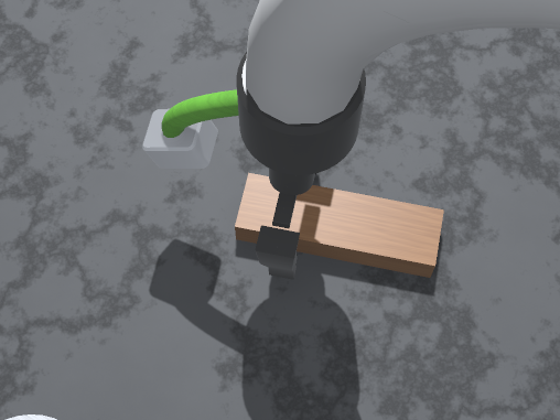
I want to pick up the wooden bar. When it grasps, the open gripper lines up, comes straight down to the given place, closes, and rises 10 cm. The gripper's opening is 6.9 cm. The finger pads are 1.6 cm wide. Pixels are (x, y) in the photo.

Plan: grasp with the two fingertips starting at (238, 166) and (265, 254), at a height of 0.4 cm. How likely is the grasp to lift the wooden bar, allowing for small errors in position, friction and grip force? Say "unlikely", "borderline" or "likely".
borderline
